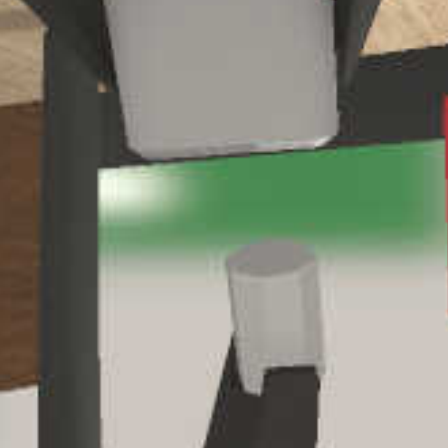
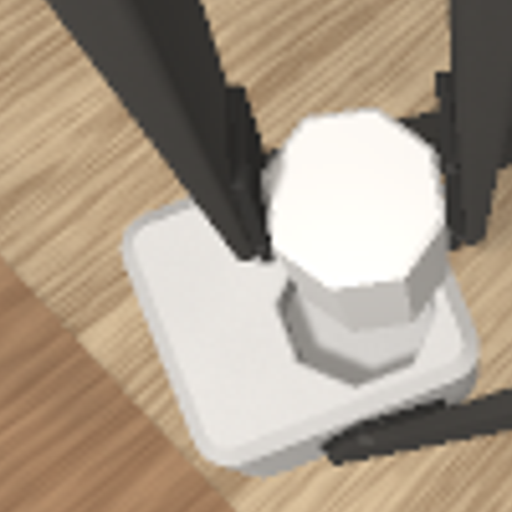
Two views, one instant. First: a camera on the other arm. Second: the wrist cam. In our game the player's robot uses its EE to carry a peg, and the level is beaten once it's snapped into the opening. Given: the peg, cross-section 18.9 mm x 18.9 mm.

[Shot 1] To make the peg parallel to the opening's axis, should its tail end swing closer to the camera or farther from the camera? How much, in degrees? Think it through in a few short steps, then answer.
Tip at x=270, y=256
20 mm back along its center line: x=278, y=335
If it were straight, that would be at x=278, y=335
The difference has a component of 0.5 px closer to the camera
At about 2.44 px/mm, that's 0.5 / 2.44 = 0.2 mm
Its tail end leans asin(0.2 / 20) = 1° that way, so its tip points farther from the camera
=> Farther, 1 deg
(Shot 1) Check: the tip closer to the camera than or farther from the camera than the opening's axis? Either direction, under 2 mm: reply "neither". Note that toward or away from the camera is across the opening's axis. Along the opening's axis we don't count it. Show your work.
Tip at x=270, y=256, opening at x=260, y=131
Gap along the axis ≈ 26.7 mm
Pushed straight in, it lands at x=259, y=138
Its miss has a component of 6.6 px closer to the camera
Scale that way ≈ 1.46 px/mm
Offset = 6.6 / 1.46 = 4.5 mm
=> Closer
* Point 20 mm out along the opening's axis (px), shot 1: x=268, y=219
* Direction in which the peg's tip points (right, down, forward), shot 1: [-0.06, -0.92, -0.39]
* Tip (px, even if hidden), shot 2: x=371, y=256
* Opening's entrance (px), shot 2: x=356, y=306
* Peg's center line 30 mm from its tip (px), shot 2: x=354, y=197
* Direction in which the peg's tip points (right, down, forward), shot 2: [-0.05, 0.06, 1.00]
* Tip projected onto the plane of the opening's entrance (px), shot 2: x=384, y=294
